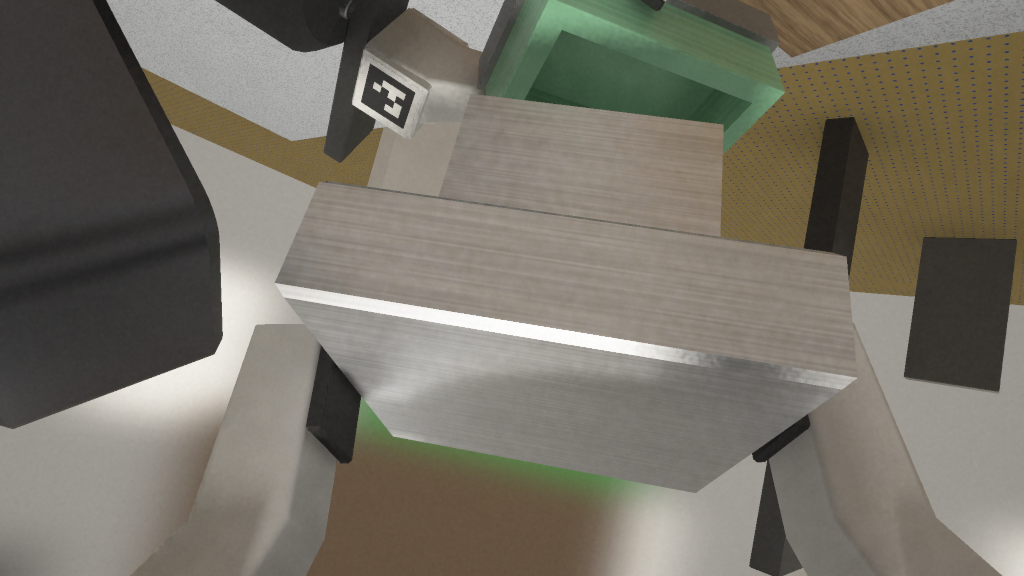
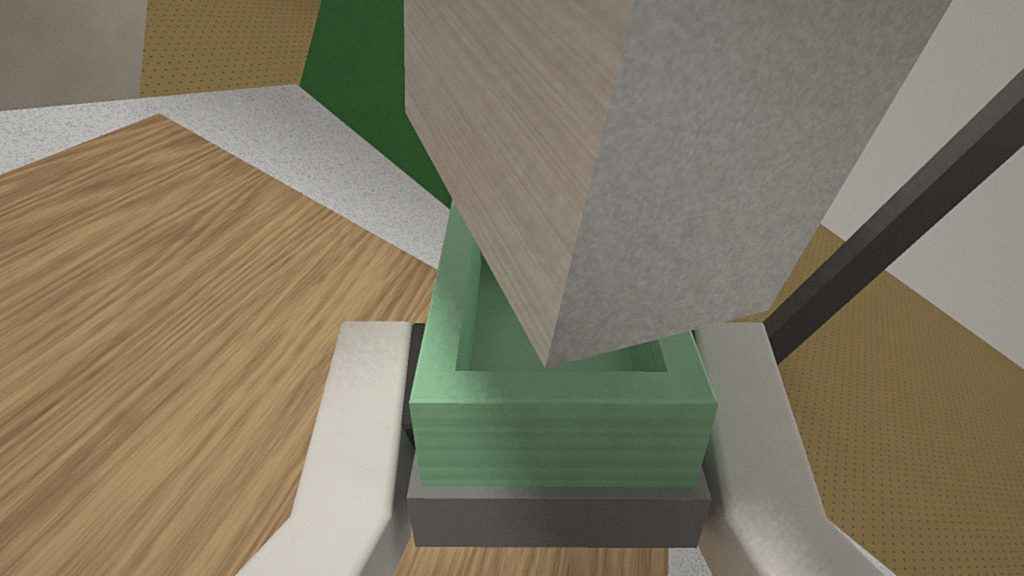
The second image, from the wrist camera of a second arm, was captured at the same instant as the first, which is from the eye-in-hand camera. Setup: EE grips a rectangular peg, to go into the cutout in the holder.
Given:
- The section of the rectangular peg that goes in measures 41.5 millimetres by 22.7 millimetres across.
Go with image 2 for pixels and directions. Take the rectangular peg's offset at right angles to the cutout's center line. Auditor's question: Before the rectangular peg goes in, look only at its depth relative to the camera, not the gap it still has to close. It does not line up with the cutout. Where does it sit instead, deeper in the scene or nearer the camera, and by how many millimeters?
Nearer the camera, 10.7 mm
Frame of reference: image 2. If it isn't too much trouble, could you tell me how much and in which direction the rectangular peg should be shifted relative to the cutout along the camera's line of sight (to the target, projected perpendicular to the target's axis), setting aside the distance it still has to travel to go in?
10.7 mm away from the camera
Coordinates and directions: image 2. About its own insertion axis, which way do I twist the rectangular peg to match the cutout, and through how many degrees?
Clockwise, through 23 degrees.
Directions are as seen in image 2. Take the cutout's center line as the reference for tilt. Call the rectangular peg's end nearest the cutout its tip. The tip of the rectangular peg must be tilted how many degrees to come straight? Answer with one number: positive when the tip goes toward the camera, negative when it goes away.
+8°
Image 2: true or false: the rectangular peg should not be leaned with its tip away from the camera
true
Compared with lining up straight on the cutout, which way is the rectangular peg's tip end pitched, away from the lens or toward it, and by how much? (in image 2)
Away from the lens, 8°
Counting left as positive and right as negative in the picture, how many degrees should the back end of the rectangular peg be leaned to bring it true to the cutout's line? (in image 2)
8°
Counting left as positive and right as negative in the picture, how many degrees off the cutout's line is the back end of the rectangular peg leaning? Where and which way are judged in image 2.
-8°
